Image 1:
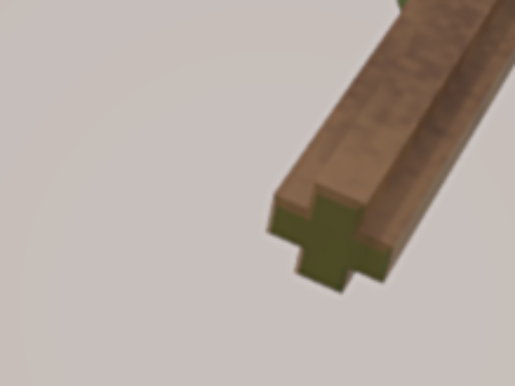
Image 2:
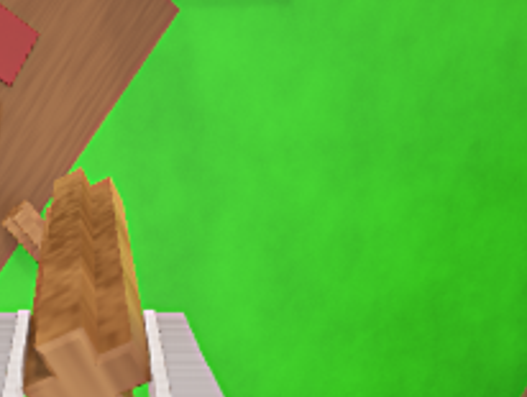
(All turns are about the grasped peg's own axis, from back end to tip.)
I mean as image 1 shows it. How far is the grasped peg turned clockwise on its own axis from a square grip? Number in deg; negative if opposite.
27
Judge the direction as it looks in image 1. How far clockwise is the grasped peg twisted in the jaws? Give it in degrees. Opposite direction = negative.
27
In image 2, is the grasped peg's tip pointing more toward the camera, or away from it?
Away
